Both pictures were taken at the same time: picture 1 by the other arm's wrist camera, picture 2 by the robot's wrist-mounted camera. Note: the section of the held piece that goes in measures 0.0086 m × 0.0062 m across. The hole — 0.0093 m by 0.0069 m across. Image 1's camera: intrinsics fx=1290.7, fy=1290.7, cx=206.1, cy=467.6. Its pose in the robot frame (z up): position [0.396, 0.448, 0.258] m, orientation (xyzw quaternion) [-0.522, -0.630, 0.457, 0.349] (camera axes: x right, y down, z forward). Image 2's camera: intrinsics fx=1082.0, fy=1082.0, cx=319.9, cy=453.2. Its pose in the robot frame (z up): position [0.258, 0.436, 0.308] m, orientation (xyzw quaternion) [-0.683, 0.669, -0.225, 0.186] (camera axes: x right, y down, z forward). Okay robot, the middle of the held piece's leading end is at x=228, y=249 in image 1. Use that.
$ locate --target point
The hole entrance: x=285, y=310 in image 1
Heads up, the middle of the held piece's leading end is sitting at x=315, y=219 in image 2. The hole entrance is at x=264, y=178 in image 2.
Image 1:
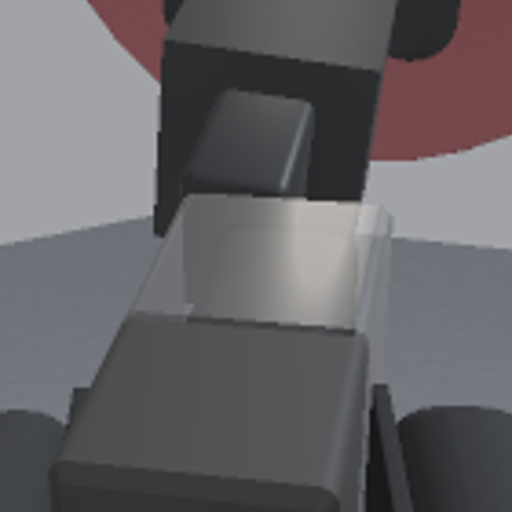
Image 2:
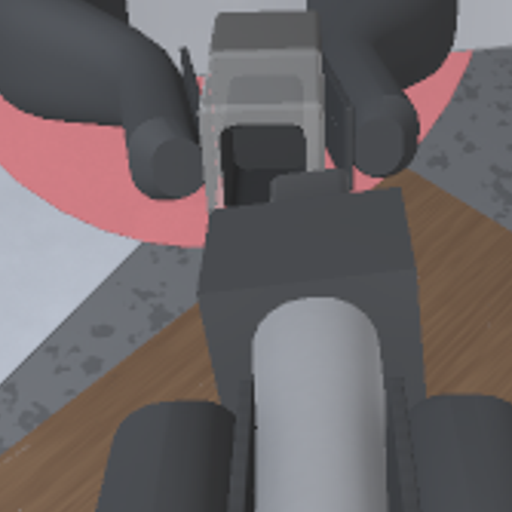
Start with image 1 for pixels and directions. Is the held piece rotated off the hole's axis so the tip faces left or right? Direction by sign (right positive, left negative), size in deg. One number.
1
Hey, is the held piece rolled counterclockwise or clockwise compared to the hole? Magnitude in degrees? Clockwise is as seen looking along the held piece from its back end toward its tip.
Counterclockwise, 6°
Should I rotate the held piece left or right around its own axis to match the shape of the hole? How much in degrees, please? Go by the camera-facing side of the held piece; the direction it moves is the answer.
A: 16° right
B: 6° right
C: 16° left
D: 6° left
D
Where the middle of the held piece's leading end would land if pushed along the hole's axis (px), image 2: x=314, y=180
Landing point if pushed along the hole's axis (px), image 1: x=204, y=309
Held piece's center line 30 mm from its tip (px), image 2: x=321, y=432
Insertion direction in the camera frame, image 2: [-0.01, -0.65, 0.76]
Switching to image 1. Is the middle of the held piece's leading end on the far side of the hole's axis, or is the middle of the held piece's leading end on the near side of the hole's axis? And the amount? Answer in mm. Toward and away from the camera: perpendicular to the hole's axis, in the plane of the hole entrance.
Far side, 1.6 mm
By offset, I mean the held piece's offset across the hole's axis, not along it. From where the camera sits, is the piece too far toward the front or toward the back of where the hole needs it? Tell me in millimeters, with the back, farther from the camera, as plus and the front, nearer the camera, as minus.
+1.6 mm
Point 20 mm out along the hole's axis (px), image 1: x=330, y=159
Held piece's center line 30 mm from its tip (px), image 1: x=299, y=46
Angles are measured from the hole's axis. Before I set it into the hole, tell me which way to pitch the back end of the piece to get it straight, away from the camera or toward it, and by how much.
Away from the camera by 3°
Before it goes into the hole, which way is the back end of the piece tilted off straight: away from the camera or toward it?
The back end is tilted 3° toward the camera.
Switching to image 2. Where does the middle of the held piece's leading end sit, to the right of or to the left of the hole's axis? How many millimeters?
Right, 4.3 mm
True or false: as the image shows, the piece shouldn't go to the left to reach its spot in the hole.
False
